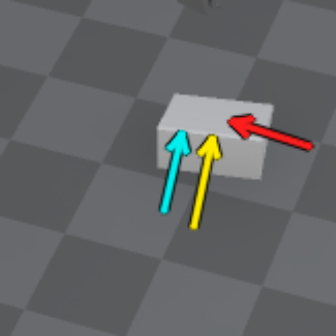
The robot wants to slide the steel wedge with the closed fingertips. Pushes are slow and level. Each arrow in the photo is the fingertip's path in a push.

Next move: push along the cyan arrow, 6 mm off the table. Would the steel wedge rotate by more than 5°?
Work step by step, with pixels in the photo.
The push goes from (164, 210) to (181, 134).
In the photo, it goes mostly up.
The center of mass is at (214, 134).
The push's line passes left of the center of mass.
Pushing up, left of the center of mass, turns it clockwise.
Answer: Yes
